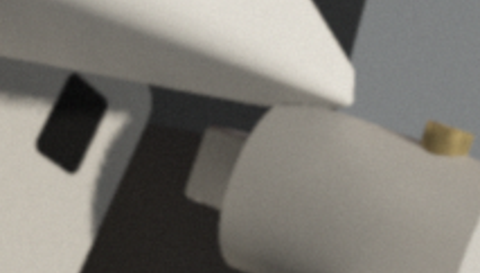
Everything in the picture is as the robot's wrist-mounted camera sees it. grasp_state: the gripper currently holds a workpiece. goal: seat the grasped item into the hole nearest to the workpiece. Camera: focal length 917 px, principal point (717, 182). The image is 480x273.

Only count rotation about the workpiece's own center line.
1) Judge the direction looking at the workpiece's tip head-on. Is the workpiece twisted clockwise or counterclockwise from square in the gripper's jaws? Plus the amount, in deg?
1° counterclockwise
